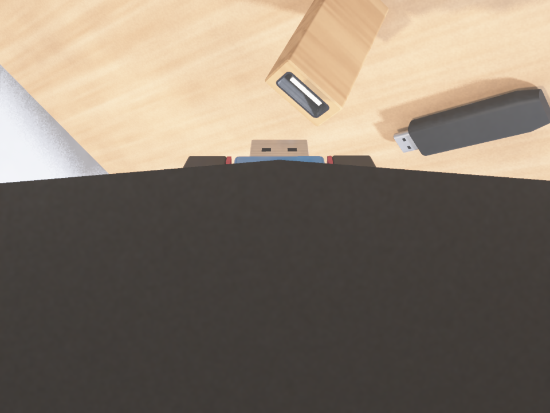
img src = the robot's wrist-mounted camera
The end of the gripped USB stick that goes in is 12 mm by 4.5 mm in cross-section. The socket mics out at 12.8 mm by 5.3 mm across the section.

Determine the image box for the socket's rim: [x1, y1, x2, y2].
[276, 72, 328, 117]

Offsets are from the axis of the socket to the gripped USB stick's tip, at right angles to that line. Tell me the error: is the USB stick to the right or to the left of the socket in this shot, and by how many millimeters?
To the right, 1 millimeter

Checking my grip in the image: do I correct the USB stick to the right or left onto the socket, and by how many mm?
Left, 1 mm

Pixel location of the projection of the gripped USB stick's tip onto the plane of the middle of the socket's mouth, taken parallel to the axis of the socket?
(312, 86)

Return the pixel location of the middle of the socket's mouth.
(302, 95)

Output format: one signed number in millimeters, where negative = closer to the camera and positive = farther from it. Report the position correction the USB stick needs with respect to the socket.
4

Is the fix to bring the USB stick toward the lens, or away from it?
Away from the lens, 4 mm.

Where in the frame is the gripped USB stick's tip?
(279, 149)

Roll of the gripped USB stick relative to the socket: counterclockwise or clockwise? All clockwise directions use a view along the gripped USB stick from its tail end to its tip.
counterclockwise

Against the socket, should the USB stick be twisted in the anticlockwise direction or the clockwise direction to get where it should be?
clockwise

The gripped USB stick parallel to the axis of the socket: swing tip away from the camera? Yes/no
no

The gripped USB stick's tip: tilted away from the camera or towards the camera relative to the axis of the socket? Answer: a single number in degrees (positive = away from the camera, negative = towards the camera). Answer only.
30

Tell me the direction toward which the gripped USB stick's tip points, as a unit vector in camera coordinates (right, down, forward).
[0.01, -0.49, 0.87]
